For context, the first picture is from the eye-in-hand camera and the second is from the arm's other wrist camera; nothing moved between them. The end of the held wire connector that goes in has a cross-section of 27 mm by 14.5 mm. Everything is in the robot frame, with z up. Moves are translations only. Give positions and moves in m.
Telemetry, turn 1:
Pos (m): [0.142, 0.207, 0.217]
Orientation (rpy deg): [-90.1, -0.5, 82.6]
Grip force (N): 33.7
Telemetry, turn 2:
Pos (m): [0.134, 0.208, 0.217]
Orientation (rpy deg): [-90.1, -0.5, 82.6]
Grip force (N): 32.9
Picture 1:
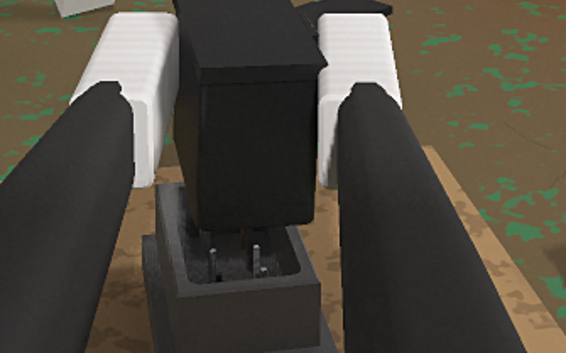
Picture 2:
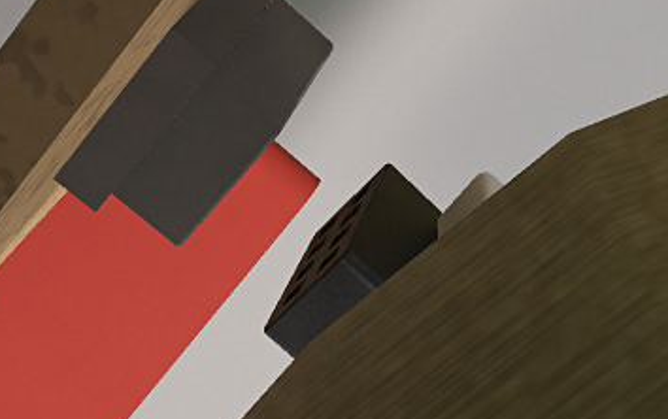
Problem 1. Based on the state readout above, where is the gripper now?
[0.134, 0.208, 0.217]
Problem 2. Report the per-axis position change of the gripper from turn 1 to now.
[-0.008, 0.001, 0.000]
